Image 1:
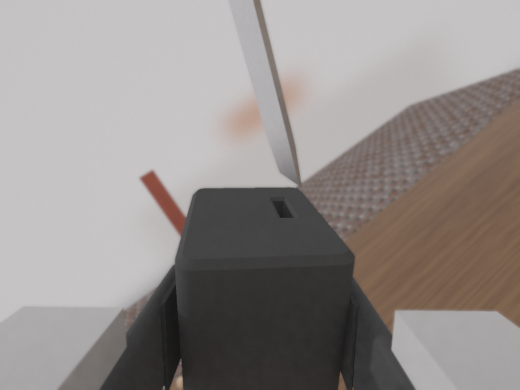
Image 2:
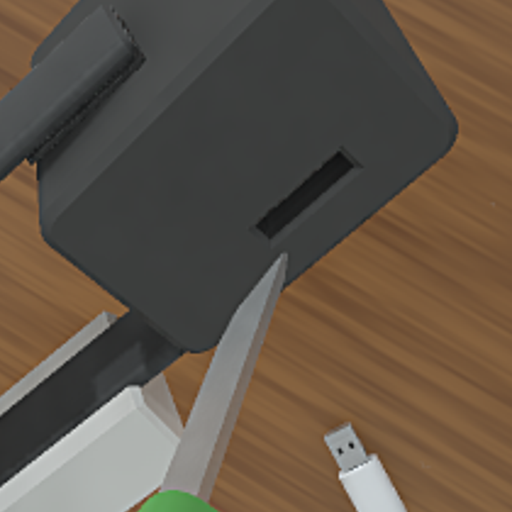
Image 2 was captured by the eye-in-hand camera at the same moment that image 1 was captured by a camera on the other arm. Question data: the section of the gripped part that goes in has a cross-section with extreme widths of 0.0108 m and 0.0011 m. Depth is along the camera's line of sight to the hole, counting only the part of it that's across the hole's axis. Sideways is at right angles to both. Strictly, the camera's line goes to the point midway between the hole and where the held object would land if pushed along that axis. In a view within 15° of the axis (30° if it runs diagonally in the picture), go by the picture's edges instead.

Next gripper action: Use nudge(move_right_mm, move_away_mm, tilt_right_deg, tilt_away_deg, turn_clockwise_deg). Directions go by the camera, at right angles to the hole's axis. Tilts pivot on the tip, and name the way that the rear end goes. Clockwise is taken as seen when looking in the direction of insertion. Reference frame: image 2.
nudge(7.5, -2.9, 14, 14, 13)
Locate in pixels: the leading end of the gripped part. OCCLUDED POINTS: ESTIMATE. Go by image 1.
(290, 178)
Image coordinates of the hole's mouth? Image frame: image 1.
(282, 206)
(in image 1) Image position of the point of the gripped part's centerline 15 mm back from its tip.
(270, 104)
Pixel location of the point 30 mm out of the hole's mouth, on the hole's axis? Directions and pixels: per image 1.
(289, 66)
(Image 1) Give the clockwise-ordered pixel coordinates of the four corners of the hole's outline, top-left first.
(272, 198), (283, 197), (294, 216), (281, 216)
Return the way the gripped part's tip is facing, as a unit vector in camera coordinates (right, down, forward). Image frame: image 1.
[0.28, 0.85, 0.45]
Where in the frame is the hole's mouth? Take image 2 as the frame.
(304, 199)
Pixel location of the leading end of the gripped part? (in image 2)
(261, 282)
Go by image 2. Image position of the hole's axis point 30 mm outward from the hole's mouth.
(361, 348)
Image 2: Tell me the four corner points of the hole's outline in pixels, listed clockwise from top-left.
(255, 228), (340, 153), (356, 169), (271, 242)
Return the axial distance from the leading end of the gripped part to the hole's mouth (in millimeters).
8.7
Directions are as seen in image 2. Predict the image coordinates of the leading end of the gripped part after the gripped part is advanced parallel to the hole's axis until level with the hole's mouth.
(250, 243)
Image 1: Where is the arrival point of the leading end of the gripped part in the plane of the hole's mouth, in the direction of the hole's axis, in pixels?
(287, 219)
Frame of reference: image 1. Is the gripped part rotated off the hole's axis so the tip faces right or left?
right
